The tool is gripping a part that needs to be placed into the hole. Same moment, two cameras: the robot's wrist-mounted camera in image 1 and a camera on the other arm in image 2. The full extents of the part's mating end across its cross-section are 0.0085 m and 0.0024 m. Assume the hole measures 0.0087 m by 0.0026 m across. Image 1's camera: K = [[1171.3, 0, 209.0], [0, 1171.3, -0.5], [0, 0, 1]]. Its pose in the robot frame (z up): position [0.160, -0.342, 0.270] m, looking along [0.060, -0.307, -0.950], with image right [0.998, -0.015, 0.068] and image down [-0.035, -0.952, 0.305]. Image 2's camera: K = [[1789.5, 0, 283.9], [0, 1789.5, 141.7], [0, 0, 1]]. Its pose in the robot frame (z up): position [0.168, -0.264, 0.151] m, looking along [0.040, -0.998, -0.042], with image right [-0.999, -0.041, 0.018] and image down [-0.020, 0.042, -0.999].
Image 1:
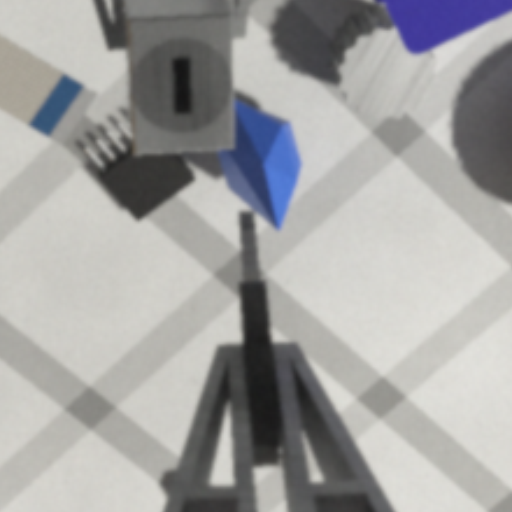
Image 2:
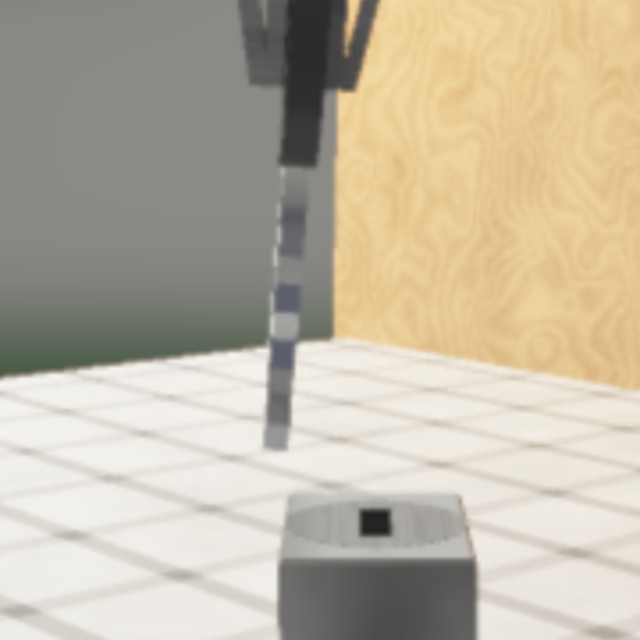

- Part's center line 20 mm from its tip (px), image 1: (253,300)
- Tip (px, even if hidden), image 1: (247,226)

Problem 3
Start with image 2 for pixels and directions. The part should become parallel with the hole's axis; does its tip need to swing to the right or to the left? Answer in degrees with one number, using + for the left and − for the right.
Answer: -5

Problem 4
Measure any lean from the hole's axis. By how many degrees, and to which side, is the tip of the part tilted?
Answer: 5° to the left
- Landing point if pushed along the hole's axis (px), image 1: (246,222)
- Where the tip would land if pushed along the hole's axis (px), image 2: (274,460)
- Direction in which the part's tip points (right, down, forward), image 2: [-0.08, 1.00, 0.05]

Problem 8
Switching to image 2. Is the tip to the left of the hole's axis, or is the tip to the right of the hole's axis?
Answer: Left

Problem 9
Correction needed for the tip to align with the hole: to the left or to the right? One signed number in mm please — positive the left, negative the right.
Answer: -8.5
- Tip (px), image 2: (274,447)
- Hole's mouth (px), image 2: (375,523)
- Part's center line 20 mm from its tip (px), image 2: (291,231)
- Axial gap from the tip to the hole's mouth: 1.1 mm
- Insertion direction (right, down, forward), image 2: [0.01, 1.00, 0.05]
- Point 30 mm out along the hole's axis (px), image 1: (201,179)
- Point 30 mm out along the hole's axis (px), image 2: (372,145)
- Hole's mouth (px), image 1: (182,85)

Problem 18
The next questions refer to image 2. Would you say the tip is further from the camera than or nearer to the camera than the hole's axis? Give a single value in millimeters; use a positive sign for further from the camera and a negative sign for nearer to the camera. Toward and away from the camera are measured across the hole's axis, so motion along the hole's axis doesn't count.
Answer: +22.6
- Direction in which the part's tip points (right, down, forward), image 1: [-0.01, -0.30, 0.95]
